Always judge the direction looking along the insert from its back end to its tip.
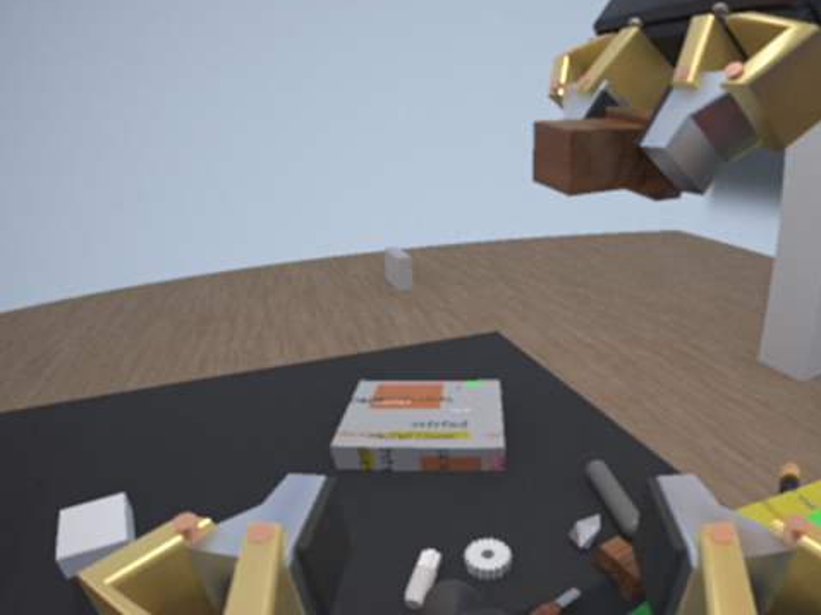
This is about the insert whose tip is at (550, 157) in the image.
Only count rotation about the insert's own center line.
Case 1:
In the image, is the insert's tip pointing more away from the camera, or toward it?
toward

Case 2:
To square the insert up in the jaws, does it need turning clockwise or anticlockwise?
clockwise
